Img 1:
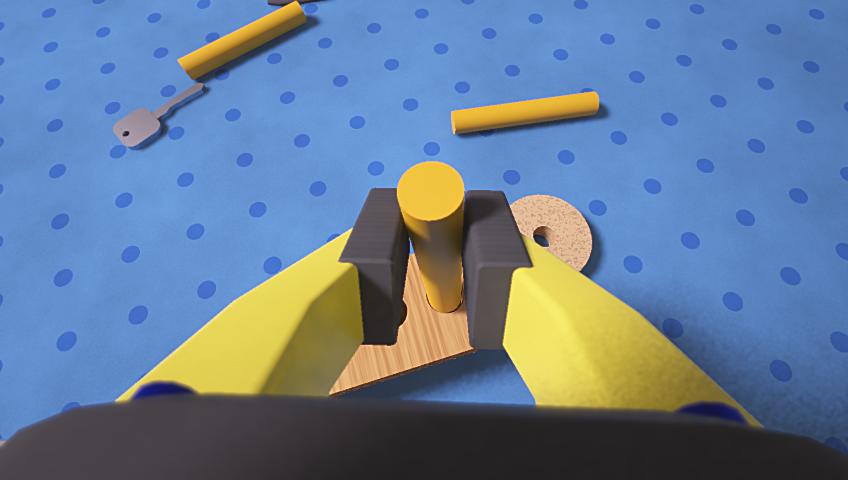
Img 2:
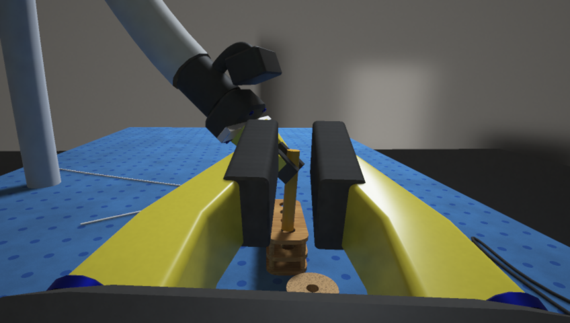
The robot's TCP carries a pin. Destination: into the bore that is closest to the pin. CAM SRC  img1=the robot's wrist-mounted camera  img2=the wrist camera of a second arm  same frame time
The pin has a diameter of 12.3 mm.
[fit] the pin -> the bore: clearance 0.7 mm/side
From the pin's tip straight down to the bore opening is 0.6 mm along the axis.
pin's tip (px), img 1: (444, 296)
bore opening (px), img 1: (445, 294)
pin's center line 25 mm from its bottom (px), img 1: (442, 276)
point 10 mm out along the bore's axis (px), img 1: (446, 287)
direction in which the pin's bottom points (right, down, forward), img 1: [0.08, 0.38, 0.92]
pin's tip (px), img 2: (287, 228)
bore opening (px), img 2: (288, 229)
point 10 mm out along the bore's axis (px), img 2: (288, 220)
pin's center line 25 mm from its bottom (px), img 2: (289, 205)
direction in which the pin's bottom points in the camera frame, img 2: [-0.07, 0.98, 0.19]
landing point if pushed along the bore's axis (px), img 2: (287, 229)
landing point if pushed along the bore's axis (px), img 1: (444, 296)

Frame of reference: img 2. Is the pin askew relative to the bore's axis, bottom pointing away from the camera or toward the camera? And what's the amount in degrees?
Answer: 3 deg toward
